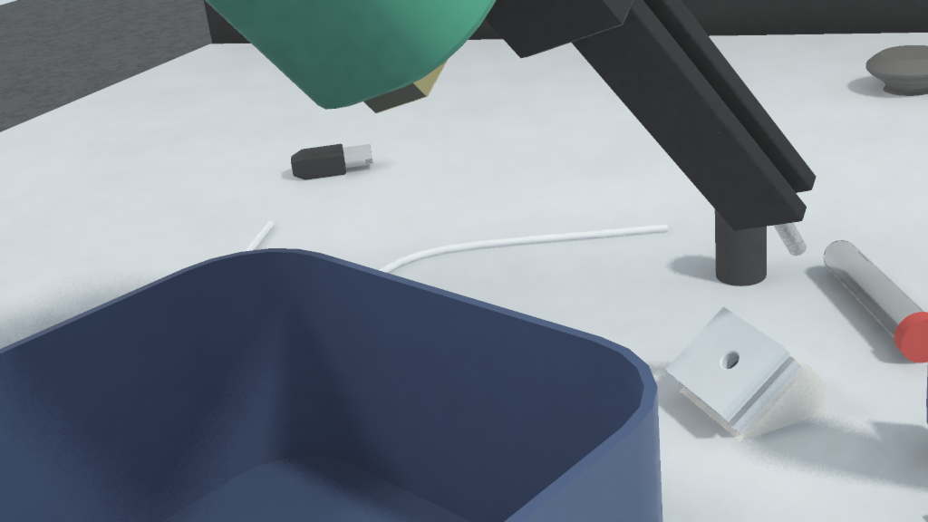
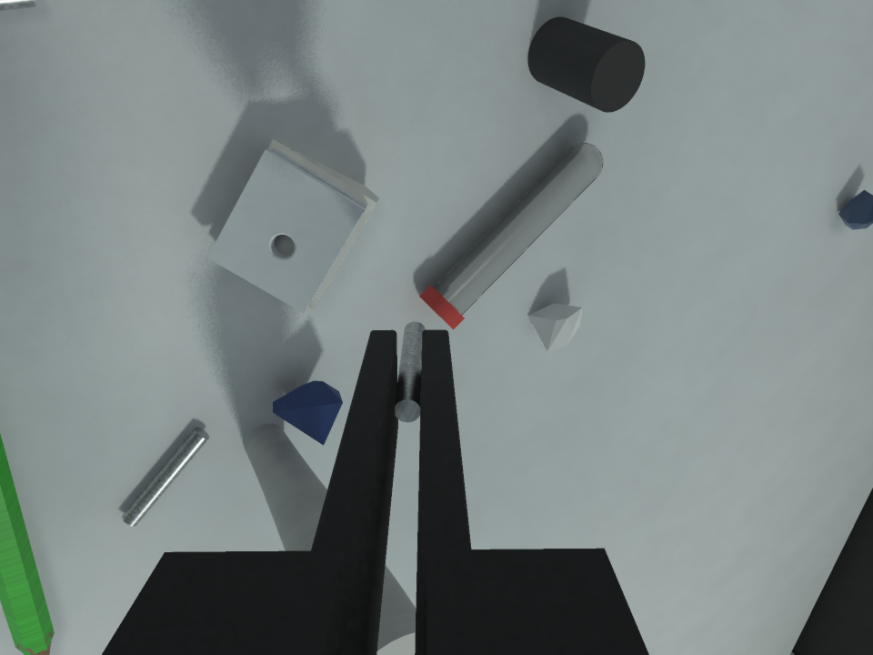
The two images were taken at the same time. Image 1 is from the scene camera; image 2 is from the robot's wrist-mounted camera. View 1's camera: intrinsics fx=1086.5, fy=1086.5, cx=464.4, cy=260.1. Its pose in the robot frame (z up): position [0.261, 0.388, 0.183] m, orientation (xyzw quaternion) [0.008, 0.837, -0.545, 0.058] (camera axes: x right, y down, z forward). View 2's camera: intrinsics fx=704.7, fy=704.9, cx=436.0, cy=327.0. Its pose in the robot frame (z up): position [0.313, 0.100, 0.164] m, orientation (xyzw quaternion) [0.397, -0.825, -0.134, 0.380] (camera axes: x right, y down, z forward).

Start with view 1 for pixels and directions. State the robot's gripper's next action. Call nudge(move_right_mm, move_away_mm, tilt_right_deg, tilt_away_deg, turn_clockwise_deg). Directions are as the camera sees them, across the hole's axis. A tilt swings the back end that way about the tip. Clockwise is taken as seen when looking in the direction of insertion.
nudge(-36.2, -8.1, -5, 8, 0)
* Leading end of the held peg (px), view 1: (797, 248)
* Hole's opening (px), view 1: (729, 360)
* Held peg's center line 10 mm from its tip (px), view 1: (785, 228)
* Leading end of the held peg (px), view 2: (414, 331)
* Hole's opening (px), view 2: (282, 246)
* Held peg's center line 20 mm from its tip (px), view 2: (411, 372)
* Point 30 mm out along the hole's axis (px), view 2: (253, 271)
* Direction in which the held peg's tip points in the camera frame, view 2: [0.01, -0.43, 0.90]
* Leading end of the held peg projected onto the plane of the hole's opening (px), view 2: (415, 321)
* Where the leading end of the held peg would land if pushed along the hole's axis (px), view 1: (812, 266)
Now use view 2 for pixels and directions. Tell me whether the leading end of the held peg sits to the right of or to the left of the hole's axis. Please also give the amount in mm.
Right, 32 mm
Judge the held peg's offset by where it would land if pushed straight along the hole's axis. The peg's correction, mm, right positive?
-32 mm
